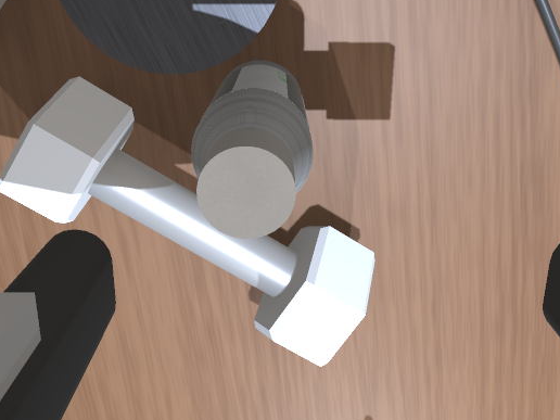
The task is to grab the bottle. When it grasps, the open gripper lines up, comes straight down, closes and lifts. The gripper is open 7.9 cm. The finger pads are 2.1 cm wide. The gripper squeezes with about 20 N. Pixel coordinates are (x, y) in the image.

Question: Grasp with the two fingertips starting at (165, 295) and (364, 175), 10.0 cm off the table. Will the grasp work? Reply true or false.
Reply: false
